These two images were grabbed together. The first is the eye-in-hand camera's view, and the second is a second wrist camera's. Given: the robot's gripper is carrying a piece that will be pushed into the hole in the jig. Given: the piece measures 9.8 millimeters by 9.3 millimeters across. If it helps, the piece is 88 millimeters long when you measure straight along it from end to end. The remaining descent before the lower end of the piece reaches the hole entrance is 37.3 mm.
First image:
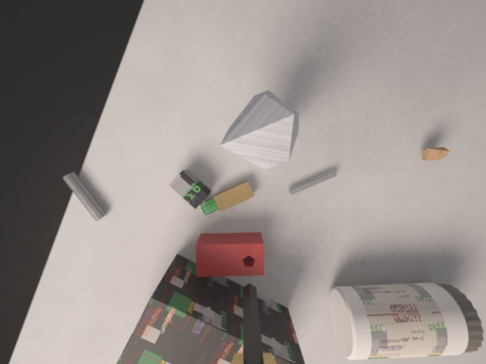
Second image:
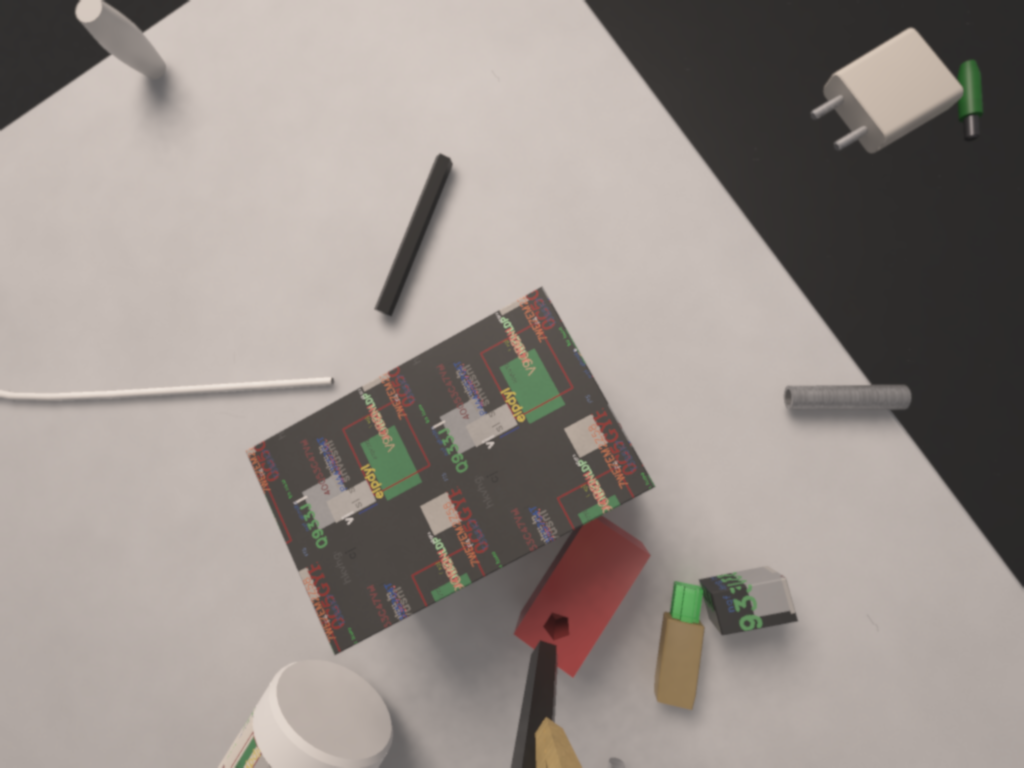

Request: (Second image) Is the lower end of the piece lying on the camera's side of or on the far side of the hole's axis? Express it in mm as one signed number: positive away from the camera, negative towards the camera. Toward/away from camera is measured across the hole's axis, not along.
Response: -2.5
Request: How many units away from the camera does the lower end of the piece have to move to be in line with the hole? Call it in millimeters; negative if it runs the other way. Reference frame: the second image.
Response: 2.5
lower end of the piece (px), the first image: [249, 289]
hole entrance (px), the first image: [248, 261]
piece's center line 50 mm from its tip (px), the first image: [252, 339]
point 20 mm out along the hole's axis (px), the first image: [249, 272]
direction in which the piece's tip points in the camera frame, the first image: [0.00, -0.12, 0.99]
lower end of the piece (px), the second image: [545, 654]
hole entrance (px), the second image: [557, 626]
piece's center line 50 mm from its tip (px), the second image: [537, 730]
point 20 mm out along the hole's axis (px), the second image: [555, 644]
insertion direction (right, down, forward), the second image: [0.12, 0.11, 0.99]
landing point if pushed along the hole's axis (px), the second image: [550, 618]
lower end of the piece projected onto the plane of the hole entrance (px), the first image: [247, 265]
